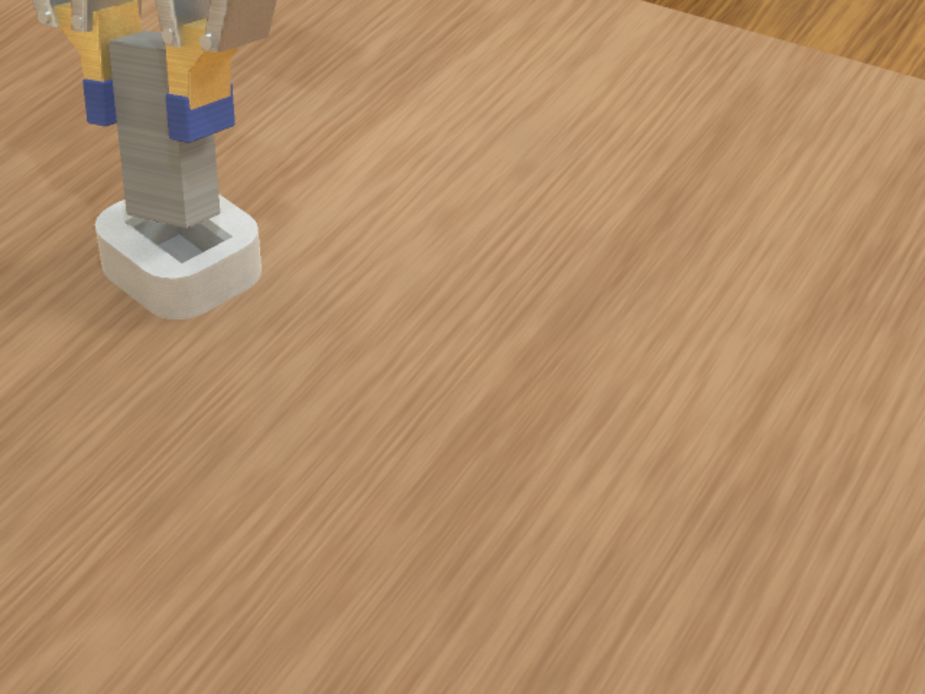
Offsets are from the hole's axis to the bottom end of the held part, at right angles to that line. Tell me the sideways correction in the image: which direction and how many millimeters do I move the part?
Right, 0.9 mm

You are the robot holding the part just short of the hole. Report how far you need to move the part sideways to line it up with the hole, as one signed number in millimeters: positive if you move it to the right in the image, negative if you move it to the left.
+0.9 mm

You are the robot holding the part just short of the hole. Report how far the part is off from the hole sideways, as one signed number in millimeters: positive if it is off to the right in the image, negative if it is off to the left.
-0.9 mm

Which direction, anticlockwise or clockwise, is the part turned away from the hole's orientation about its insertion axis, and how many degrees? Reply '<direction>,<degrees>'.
anticlockwise,13

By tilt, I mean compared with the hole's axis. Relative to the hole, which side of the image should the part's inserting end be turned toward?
Right

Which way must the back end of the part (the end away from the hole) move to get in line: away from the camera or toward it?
Toward it

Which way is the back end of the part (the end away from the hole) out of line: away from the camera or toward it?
Away from the camera

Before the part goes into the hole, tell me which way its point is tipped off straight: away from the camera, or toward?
Toward
